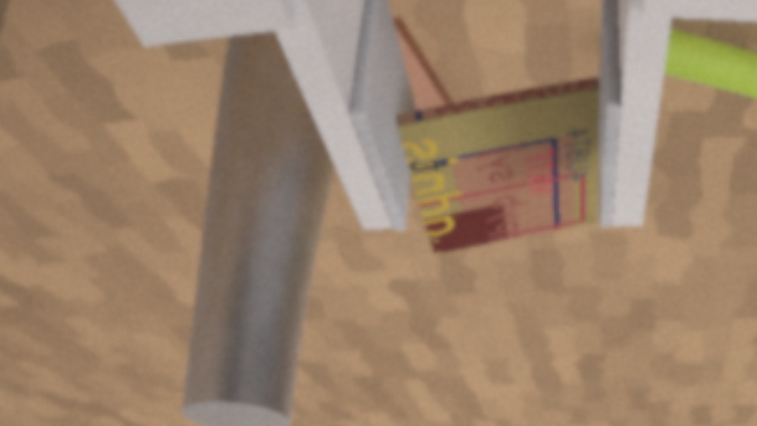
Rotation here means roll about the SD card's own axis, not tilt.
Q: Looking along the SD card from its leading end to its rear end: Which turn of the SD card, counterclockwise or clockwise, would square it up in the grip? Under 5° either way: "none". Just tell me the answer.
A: Counterclockwise

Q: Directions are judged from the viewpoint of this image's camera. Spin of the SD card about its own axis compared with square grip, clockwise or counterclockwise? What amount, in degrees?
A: Counterclockwise, 12°

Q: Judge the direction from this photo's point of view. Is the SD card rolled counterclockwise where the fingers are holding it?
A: Yes
